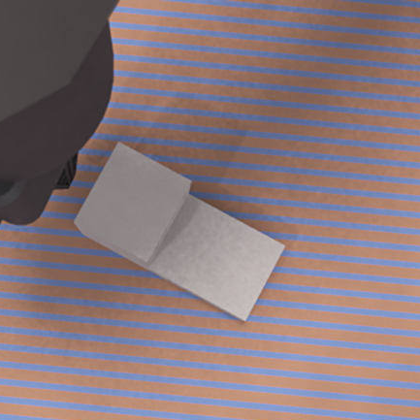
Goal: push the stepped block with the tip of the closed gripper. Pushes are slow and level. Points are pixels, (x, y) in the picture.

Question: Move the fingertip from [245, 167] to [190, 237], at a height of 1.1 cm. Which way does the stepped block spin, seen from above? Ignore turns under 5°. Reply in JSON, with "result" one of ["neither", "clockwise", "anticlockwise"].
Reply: {"result": "clockwise"}

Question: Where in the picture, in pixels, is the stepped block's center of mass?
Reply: [159, 224]

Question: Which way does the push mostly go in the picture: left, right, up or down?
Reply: down
